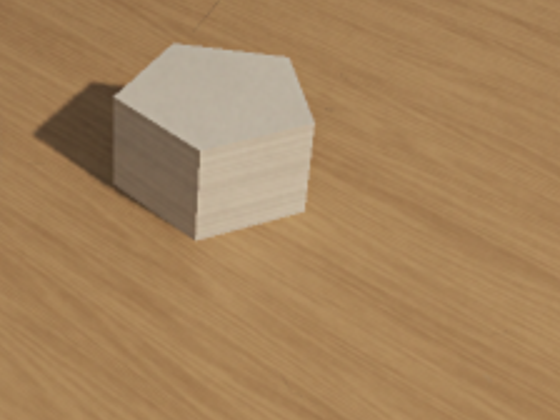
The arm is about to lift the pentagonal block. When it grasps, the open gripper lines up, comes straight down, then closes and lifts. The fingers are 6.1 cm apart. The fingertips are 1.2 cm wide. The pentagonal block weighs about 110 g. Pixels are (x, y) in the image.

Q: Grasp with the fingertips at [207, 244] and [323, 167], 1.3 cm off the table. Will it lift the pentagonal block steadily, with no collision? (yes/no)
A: no
